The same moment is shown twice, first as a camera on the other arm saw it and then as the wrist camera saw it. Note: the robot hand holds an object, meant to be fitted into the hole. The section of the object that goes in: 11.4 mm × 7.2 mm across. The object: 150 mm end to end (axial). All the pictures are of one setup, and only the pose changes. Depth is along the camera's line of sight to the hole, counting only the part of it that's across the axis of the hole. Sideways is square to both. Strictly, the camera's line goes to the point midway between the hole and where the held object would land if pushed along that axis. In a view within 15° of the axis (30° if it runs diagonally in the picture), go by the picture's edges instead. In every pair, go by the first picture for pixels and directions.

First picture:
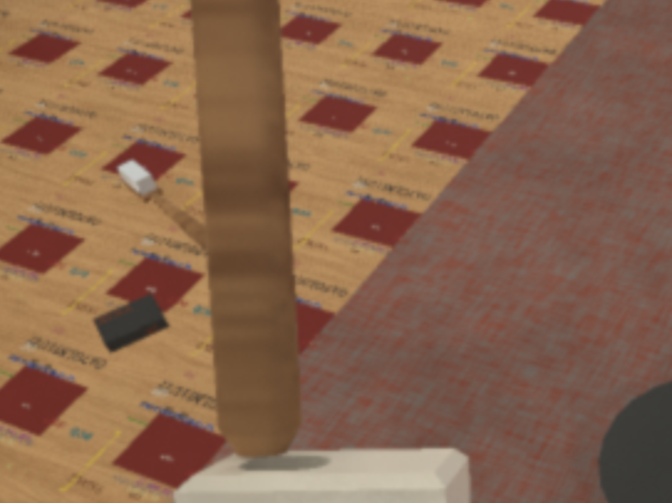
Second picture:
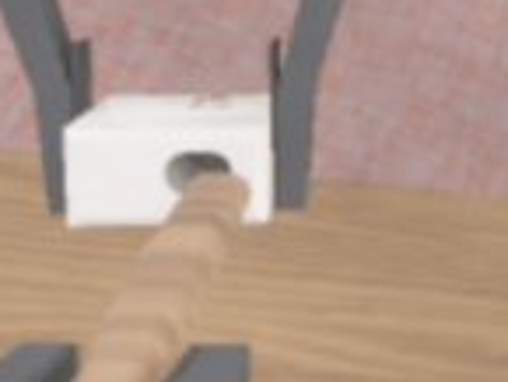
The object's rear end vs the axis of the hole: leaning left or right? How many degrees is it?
0°
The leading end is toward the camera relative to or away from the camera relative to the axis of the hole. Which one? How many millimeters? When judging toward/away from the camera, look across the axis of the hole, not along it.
Away, 3.9 mm
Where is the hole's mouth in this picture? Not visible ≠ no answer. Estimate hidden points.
(286, 463)
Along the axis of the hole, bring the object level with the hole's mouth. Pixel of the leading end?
(262, 459)
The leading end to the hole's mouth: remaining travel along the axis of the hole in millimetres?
1.0 mm

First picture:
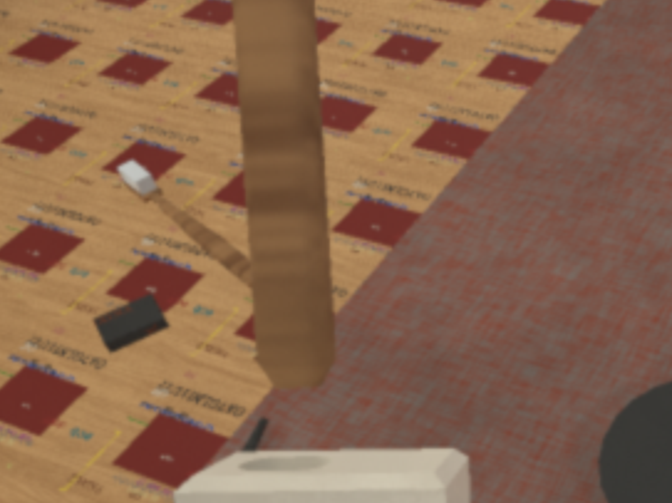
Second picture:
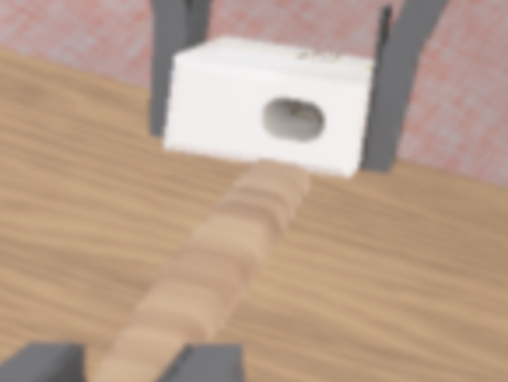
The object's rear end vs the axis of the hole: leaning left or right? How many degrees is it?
Left, 1°
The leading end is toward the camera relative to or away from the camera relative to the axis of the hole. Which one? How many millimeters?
Away, 8.2 mm
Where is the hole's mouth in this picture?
(286, 463)
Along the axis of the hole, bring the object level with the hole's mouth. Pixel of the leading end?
(302, 449)
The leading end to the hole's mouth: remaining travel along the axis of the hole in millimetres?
9.5 mm

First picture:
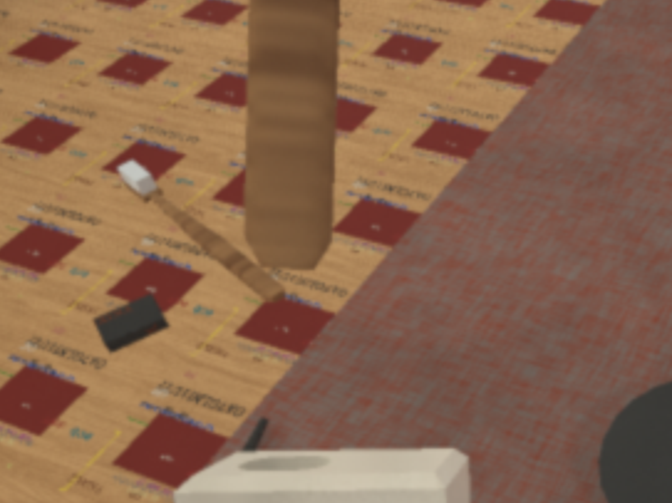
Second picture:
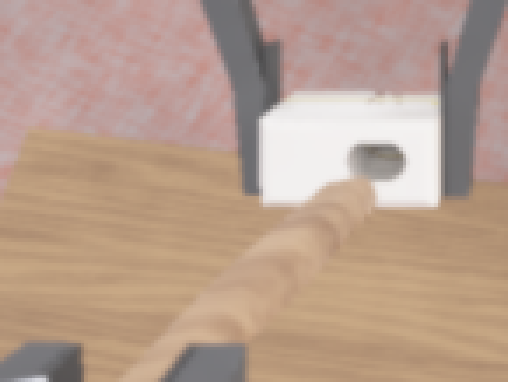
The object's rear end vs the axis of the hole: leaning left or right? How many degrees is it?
Right, 4°
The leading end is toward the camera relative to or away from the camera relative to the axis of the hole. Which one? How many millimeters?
Away, 0.2 mm
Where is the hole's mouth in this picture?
(286, 463)
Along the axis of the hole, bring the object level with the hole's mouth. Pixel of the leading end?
(298, 462)
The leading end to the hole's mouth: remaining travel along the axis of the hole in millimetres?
27.0 mm

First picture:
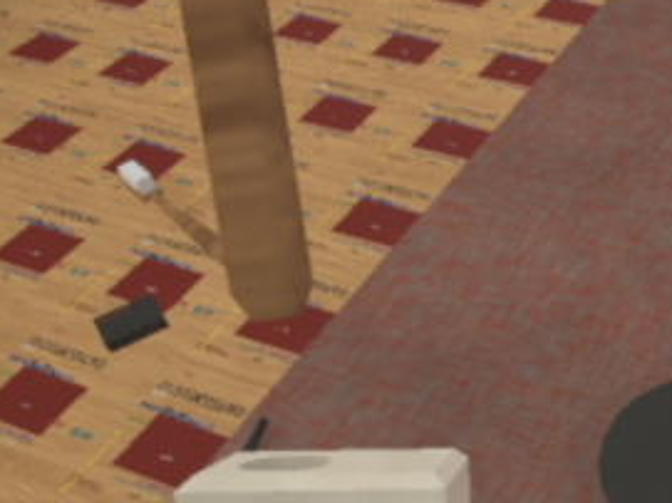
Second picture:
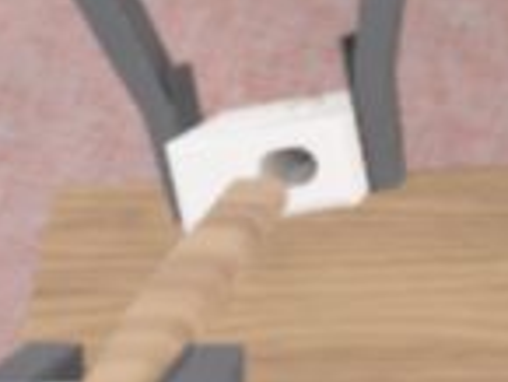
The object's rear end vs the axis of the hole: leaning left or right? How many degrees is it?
Left, 6°
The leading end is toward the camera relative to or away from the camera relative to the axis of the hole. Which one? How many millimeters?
Toward, 0.1 mm
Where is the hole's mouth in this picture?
(286, 463)
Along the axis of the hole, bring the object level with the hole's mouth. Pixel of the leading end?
(285, 463)
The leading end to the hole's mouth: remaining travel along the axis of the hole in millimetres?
20.2 mm

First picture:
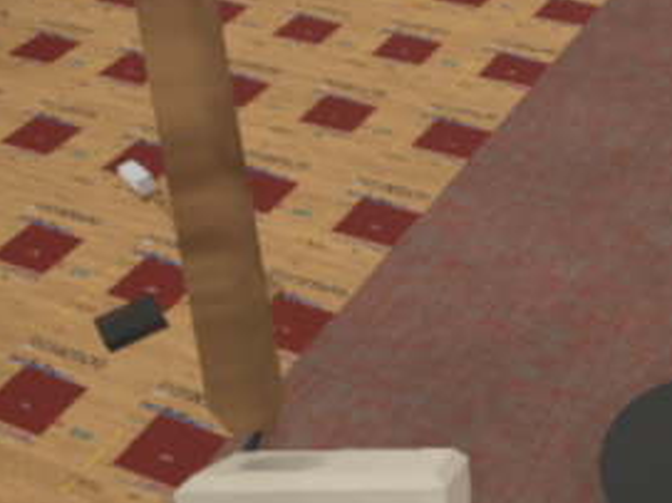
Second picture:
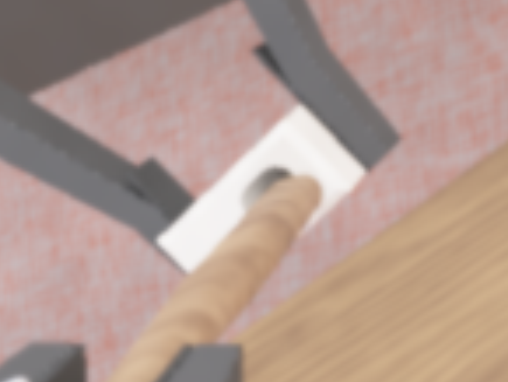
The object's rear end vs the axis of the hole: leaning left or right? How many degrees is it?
Left, 6°
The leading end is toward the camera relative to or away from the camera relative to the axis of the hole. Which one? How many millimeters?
Away, 5.1 mm
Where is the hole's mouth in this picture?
(286, 463)
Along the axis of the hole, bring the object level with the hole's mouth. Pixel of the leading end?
(253, 458)
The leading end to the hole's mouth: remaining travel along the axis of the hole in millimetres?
4.2 mm
